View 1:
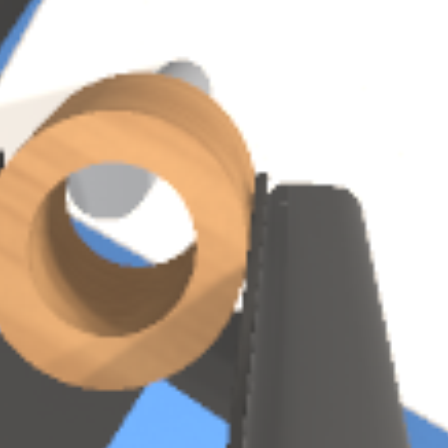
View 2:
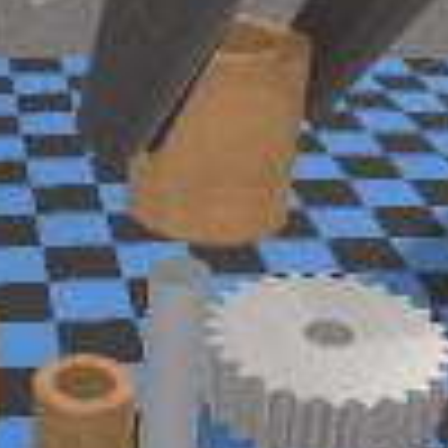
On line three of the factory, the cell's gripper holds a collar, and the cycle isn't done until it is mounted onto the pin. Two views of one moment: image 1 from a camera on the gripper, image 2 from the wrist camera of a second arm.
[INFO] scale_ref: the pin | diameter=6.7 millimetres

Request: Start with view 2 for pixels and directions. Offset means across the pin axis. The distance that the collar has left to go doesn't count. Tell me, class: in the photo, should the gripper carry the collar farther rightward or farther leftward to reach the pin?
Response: It should carry it farther leftward.
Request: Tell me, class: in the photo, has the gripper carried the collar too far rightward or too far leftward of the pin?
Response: It has carried it too far rightward.
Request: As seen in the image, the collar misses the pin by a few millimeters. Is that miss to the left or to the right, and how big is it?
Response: To the right, 2 mm
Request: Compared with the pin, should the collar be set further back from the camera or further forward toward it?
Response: Further forward
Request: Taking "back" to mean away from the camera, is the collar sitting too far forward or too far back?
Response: too far back
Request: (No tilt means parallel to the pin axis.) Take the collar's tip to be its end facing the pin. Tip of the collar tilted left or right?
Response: Left
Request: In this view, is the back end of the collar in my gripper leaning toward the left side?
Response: No
